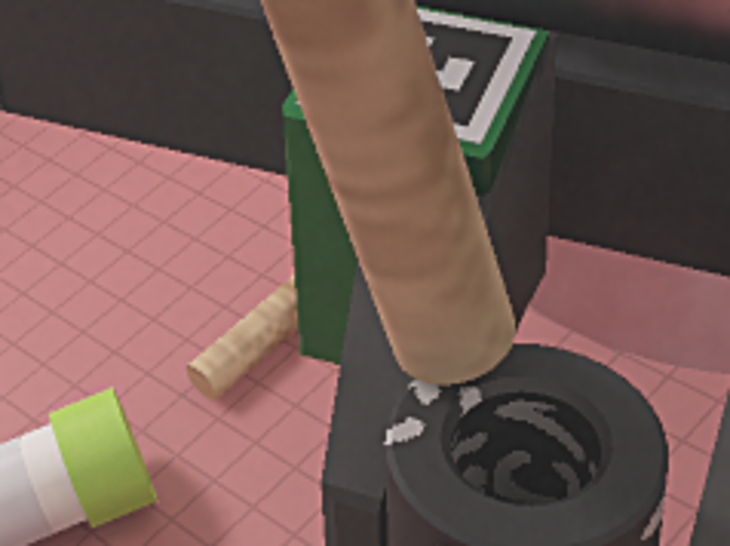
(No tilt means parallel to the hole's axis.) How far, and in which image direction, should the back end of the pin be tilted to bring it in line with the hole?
14° to the right

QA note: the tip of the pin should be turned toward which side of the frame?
Left

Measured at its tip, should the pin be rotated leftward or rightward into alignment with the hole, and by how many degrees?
Leftward, 14°

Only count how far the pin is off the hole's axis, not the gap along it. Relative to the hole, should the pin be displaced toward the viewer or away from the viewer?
Toward the viewer

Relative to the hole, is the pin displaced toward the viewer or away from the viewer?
Away from the viewer

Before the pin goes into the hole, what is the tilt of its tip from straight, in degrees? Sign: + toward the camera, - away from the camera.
-3°

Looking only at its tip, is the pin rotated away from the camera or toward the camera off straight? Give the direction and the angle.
Away from the camera, 3°

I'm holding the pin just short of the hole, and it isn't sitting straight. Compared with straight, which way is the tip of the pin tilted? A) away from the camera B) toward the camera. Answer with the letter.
A

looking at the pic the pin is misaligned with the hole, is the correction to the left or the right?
to the right
